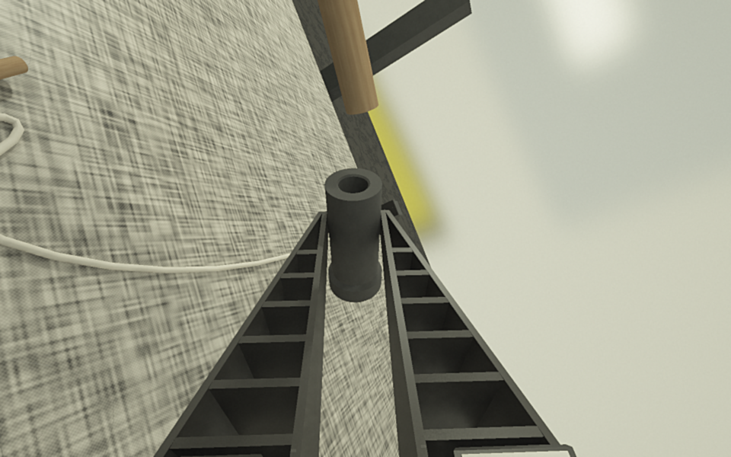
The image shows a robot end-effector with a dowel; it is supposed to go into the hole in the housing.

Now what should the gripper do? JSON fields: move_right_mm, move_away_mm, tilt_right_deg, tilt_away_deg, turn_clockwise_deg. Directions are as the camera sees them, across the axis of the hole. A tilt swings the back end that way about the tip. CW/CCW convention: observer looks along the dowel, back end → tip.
{"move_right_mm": -2.7, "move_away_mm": -2.3, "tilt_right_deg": 13, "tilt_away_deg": -9, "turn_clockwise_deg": 0}
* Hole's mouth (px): x=353, y=183
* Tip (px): x=362, y=108
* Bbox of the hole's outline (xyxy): [338, 175, 368, 192]
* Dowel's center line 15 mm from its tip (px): x=348, y=46
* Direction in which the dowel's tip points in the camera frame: [0.23, 0.82, 0.53]
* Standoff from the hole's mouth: 22 mm
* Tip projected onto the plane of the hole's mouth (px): x=362, y=178
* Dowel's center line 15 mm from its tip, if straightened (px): x=362, y=45
